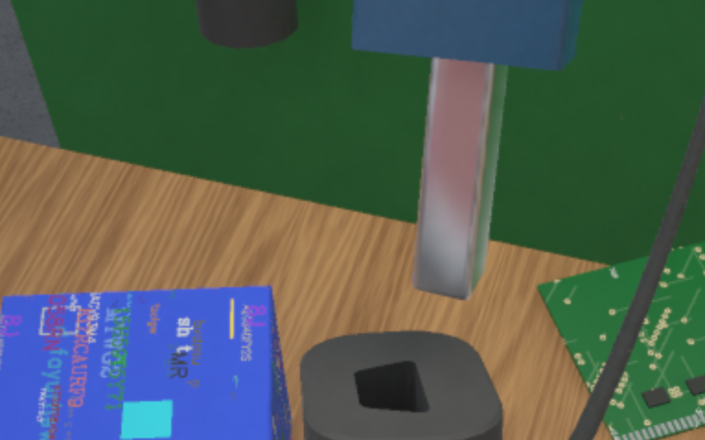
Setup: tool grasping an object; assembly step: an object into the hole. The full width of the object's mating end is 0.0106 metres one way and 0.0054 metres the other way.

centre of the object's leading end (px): (447, 283)
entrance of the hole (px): (389, 387)
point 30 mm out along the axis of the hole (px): (382, 1)
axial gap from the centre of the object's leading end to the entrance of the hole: 6.4 mm
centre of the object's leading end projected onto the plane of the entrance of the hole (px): (446, 350)
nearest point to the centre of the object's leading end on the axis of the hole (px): (388, 315)

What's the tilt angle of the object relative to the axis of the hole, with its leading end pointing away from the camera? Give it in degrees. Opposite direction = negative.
-5

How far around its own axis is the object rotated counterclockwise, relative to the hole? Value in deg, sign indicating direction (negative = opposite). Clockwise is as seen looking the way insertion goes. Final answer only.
-18

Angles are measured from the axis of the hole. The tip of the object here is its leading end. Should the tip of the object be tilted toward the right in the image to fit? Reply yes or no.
yes

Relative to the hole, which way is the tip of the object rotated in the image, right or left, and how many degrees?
Left, 5 degrees

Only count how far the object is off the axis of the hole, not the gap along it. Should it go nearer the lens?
Yes

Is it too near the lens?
No
